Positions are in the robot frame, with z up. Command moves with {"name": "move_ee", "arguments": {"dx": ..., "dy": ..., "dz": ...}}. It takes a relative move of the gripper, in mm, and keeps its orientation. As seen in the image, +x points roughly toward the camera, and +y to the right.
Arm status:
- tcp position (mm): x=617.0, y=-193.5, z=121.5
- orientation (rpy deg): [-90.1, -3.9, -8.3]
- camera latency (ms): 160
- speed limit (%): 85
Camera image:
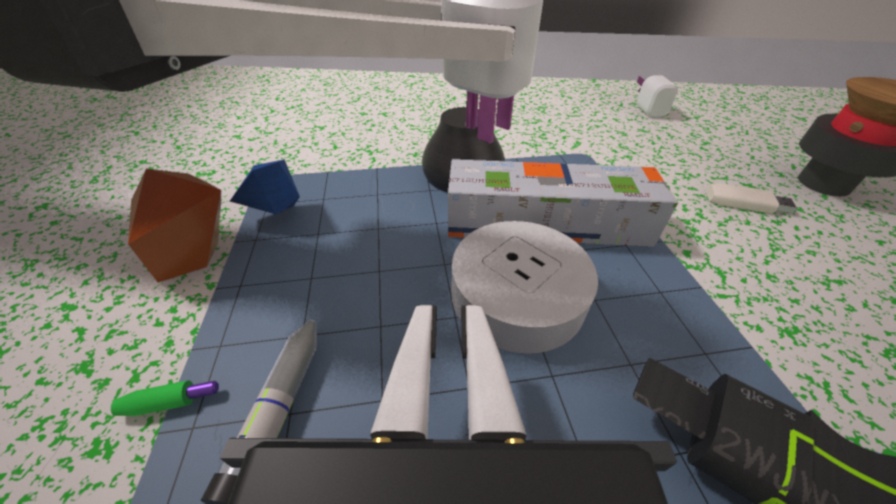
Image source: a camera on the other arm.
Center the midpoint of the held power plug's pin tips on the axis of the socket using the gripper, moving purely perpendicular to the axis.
{"name": "move_ee", "arguments": {"dx": 9.5, "dy": 23.9, "dz": 0.0}}
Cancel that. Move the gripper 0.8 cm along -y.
{"name": "move_ee", "arguments": {"dx": 0.0, "dy": -8.0, "dz": 0.0}}
